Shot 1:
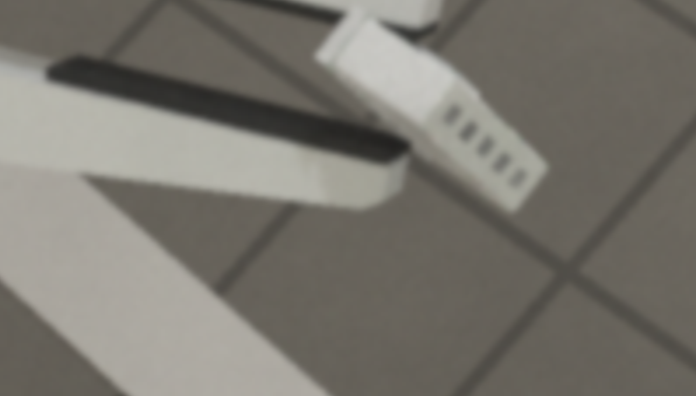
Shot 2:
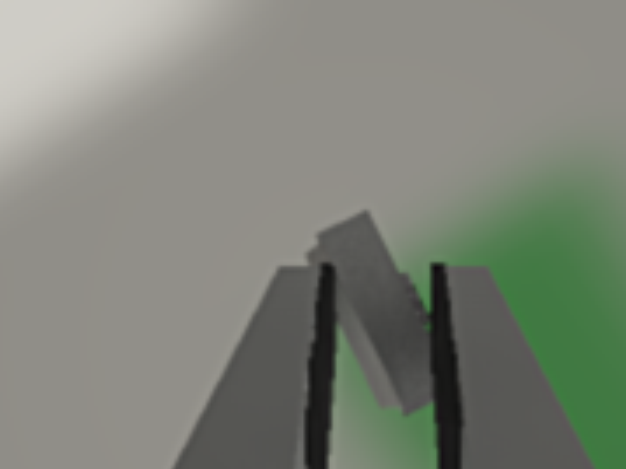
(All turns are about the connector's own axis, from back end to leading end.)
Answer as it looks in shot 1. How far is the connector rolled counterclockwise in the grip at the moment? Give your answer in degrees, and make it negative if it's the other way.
-27
